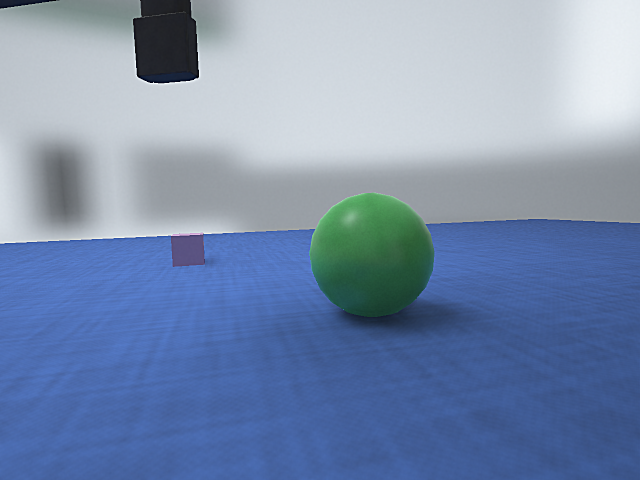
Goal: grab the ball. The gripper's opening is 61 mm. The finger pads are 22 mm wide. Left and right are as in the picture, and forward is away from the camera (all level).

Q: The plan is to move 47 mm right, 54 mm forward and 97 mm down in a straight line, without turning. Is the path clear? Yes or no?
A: Yes
